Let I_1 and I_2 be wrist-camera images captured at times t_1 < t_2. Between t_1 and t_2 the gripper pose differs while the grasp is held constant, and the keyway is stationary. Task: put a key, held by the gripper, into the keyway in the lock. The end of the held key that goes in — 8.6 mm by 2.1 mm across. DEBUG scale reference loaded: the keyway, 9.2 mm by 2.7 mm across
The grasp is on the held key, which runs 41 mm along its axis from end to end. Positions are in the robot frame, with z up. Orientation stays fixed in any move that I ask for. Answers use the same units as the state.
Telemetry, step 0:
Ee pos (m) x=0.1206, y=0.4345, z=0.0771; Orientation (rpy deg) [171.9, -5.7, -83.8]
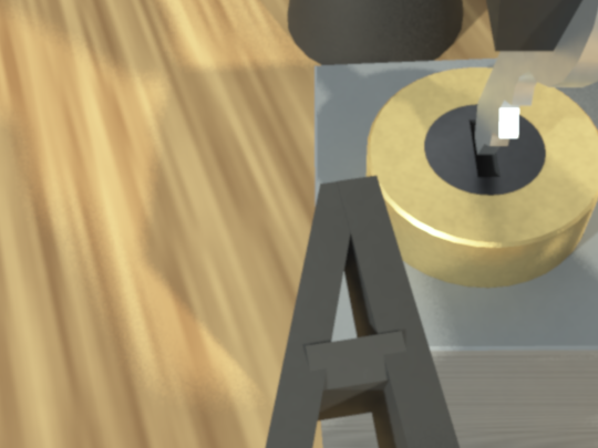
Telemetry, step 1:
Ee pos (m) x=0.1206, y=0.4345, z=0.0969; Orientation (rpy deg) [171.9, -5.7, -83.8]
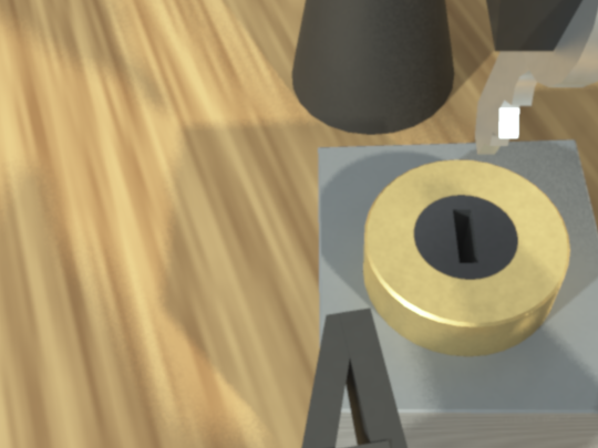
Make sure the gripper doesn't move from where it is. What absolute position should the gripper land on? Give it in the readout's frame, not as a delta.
x=0.1206, y=0.4345, z=0.0969

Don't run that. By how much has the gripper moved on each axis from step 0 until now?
x=0.0000, y=0.0000, z=0.0198
